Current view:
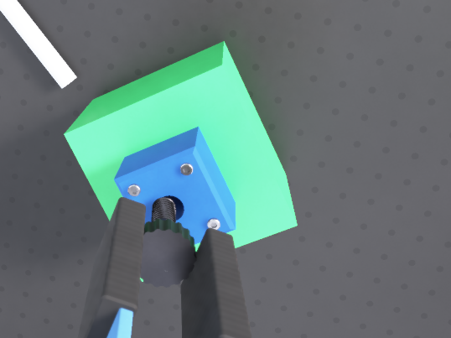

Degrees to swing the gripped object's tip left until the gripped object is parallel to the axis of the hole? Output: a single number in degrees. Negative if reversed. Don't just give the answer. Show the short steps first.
Tip at (163, 207)
20 mm back along its center line: (163, 241)
If it were straight, that would be at (155, 238)
The difference has a component of 7.6 px right
At about 3.36 px/mm, that's 7.6 / 3.36 = 2.3 mm
Its back end leans asin(2.3 / 20) = 7° that way, so its tip points left
So: -7

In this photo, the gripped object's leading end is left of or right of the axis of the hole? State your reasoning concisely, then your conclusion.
Tip at (163, 207), hole at (170, 208)
Gap along the axis ≈ 0.6 mm
Pushed straight in, it lands at (164, 206)
Its miss has a component of 6.5 px left
Scale that way ≈ 3.0 px/mm
Offset = 6.5 / 3.0 = 2.2 mm
So: Left

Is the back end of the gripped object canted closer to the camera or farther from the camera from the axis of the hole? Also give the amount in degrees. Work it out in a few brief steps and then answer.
If it were straight, the gripped object would be seen about 28° from end-on
It's seen about 30° from end-on
Its back end leans 30 - 28 = 2° farther from the camera, so its tip points closer to the camera
So: Farther, 2°
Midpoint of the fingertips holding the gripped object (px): (163, 246)
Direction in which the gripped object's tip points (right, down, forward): [0.01, -0.27, 0.96]
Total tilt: 7°
